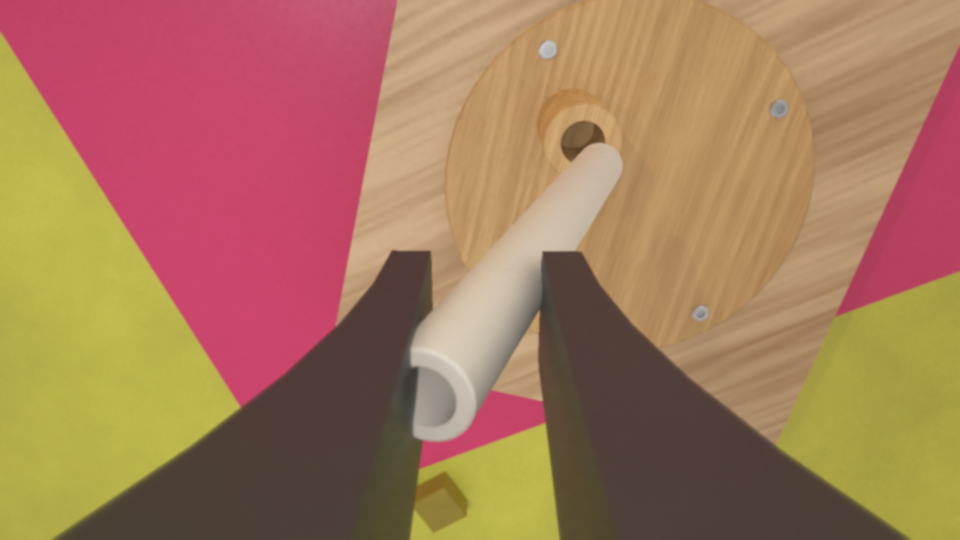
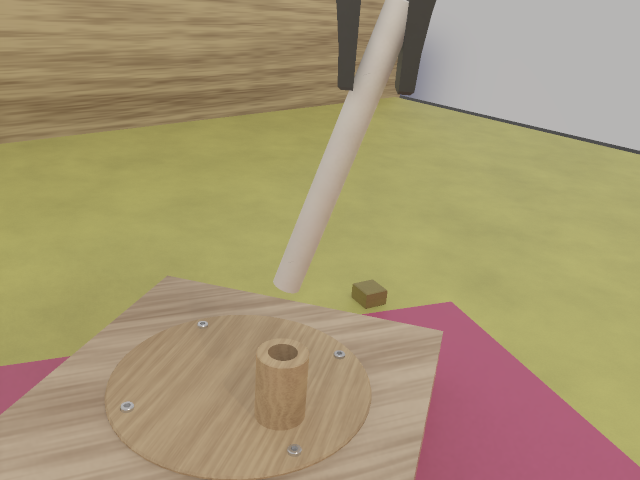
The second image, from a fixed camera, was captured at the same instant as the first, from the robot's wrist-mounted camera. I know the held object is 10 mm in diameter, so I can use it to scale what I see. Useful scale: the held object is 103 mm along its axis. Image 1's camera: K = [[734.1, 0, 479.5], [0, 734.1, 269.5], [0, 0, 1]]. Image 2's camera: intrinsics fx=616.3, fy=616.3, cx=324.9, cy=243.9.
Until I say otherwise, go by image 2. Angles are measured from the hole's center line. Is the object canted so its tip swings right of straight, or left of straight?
Left
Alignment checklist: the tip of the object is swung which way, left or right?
left
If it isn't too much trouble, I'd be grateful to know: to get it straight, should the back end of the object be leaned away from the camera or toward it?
Away
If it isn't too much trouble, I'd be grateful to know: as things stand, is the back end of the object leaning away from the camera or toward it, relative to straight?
Toward
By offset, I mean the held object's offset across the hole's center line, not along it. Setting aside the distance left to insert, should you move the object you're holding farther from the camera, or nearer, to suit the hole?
Farther
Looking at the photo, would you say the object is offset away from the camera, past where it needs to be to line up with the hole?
No
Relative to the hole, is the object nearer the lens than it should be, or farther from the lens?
Nearer
